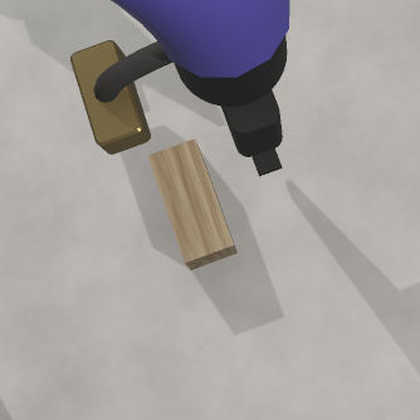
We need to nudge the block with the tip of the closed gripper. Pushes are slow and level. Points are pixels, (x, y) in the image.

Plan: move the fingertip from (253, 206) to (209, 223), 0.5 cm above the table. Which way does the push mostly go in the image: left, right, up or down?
left

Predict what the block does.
It slides, and turns clockwise by about 10° (seen from above).
